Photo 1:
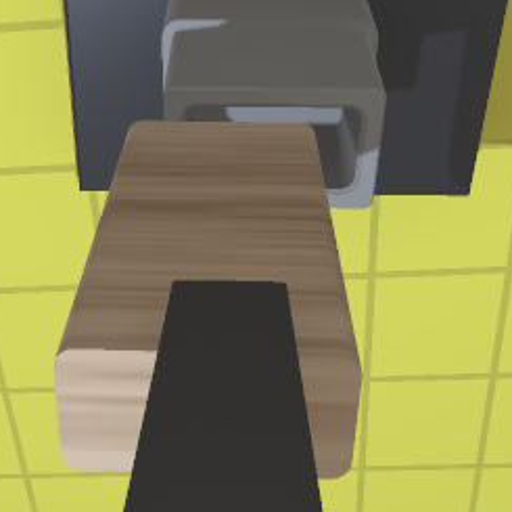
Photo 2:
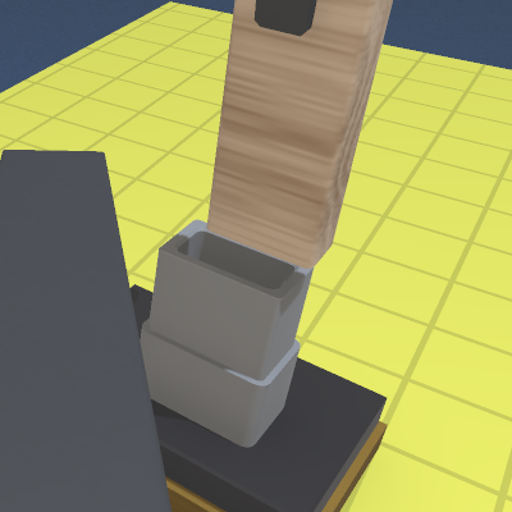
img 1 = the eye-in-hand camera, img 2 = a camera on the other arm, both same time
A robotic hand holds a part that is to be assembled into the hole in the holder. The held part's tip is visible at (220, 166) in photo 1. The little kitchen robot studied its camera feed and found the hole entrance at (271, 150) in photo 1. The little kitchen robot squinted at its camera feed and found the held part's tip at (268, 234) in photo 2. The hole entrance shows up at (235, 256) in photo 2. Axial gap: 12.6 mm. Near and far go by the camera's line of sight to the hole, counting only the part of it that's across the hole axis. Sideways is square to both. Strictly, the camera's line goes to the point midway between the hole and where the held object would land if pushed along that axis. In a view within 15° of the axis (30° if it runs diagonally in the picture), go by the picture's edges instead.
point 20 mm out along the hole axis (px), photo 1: (274, 204)
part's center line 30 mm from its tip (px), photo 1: (215, 241)
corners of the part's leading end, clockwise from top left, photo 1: (127, 120), (316, 123), (309, 211), (130, 207)
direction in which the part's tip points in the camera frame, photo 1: [0.07, -0.53, 0.85]
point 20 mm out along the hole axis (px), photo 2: (247, 196)
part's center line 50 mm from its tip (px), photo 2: (299, 68)
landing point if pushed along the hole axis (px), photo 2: (260, 272)
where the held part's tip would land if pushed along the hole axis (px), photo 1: (221, 134)
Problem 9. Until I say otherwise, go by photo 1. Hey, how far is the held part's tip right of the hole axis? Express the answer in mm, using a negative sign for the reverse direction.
-8.9
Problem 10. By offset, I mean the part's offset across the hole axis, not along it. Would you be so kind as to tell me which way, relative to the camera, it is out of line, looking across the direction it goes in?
Toward the camera
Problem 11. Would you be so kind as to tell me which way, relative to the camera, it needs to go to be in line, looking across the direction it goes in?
Away from the camera
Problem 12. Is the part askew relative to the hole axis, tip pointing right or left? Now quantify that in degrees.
0°
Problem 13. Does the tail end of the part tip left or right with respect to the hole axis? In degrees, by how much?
0°
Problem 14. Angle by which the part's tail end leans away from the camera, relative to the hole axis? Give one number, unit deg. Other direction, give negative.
-6
